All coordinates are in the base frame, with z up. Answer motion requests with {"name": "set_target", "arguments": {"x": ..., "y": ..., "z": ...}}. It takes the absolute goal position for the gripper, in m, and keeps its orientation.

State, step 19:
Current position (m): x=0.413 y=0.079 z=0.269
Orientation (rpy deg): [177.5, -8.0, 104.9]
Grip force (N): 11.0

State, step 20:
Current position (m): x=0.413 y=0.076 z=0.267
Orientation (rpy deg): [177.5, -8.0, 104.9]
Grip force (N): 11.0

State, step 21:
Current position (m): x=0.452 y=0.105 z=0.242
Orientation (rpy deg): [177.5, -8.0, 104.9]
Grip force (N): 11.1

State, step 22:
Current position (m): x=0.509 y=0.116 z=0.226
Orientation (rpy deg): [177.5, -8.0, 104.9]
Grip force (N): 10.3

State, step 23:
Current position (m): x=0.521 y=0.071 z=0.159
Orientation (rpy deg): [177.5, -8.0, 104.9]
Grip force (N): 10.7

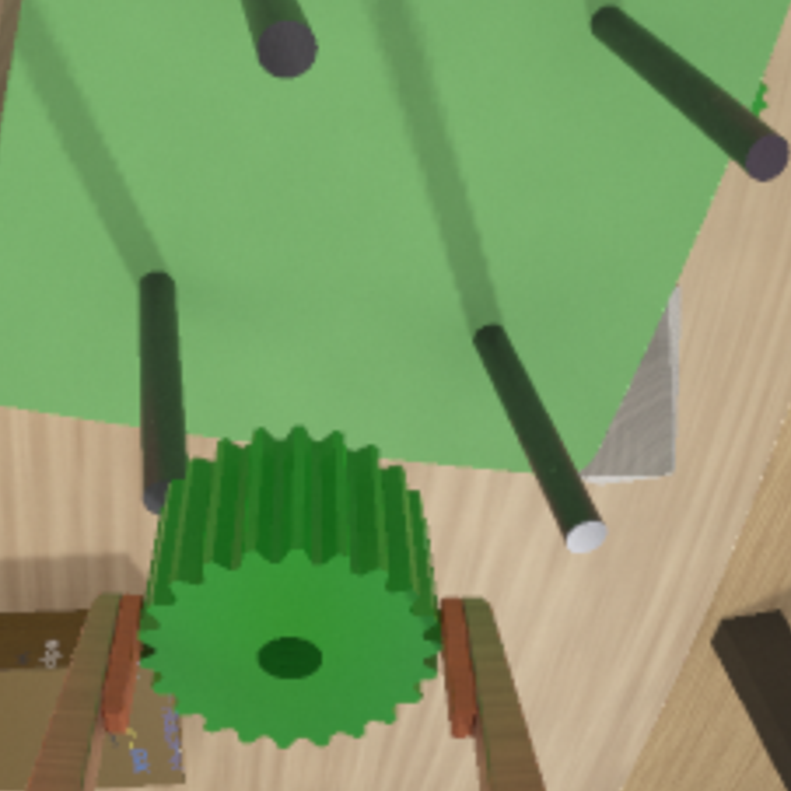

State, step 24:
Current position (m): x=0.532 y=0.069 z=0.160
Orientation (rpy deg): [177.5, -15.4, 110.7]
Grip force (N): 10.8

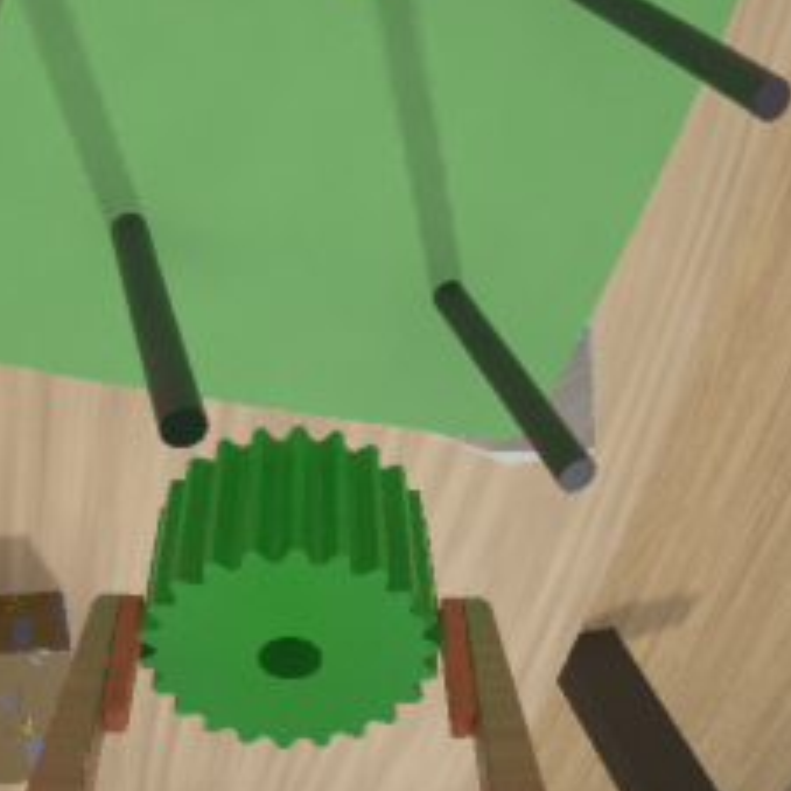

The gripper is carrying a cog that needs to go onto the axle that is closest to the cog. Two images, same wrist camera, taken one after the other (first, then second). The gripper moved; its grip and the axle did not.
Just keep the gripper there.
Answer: {"name": "set_target", "arguments": {"x": 0.532, "y": 0.069, "z": 0.160}}

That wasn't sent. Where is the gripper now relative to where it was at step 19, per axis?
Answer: x=0.119 y=-0.010 z=-0.109

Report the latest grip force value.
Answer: 10.8 N
